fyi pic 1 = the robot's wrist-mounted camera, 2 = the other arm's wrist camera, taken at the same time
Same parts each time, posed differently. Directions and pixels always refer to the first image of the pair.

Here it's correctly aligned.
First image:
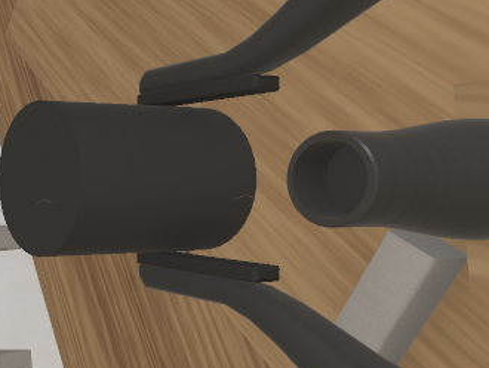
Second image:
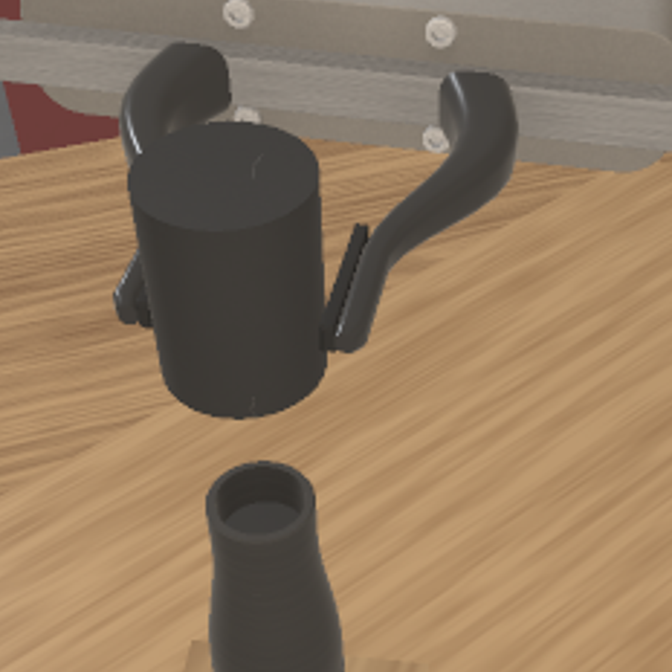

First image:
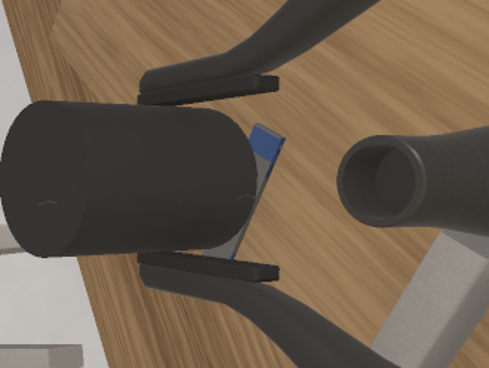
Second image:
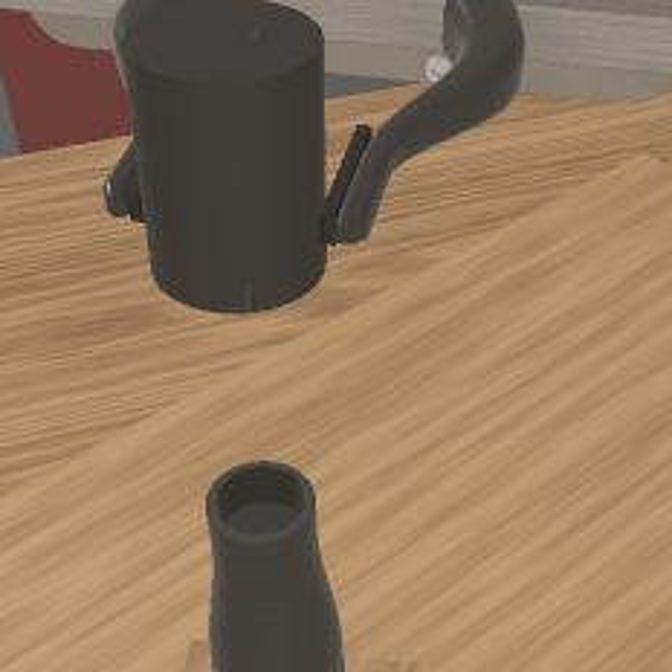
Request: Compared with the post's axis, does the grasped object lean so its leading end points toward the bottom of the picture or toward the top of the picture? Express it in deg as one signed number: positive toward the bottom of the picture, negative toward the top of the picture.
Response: -0.2

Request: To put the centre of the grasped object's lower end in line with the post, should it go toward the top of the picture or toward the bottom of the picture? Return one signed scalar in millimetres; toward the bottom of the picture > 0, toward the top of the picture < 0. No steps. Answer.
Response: 0

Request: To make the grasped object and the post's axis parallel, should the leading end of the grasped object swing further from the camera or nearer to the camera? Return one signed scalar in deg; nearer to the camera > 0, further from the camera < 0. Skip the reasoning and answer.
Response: +4.9

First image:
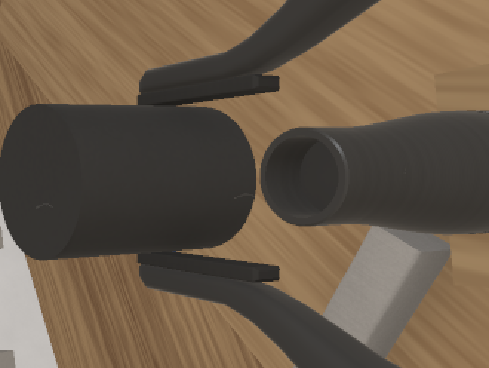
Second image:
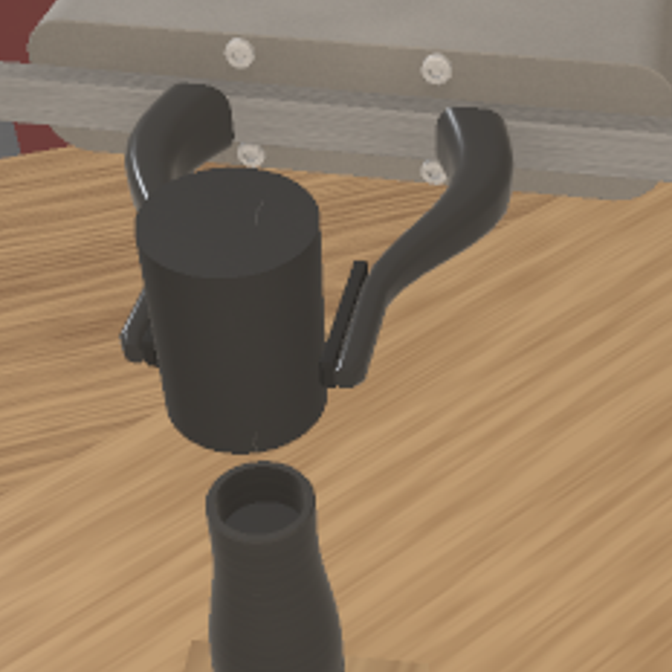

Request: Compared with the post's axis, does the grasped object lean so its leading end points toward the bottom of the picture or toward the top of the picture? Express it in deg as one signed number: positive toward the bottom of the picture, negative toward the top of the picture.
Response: -0.1

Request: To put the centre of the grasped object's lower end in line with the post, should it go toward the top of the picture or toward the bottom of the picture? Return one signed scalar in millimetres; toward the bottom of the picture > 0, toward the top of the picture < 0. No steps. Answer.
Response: 0

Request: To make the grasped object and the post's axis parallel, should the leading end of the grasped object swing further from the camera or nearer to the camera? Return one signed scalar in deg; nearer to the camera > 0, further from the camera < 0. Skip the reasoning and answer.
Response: -0.1

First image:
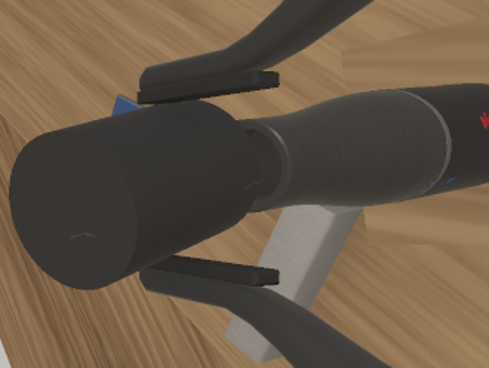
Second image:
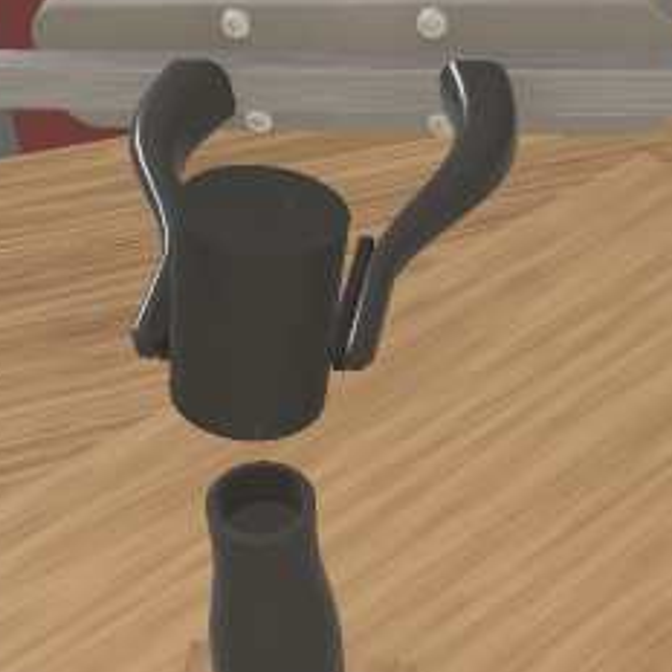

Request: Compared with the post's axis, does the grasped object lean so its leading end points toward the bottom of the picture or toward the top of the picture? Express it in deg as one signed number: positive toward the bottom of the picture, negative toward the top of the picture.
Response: -7.2

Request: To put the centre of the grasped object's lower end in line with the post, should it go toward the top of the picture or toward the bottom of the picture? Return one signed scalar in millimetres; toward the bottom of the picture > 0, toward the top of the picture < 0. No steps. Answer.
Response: +1

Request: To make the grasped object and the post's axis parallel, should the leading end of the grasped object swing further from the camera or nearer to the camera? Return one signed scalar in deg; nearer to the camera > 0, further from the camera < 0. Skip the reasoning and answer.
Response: +6.7
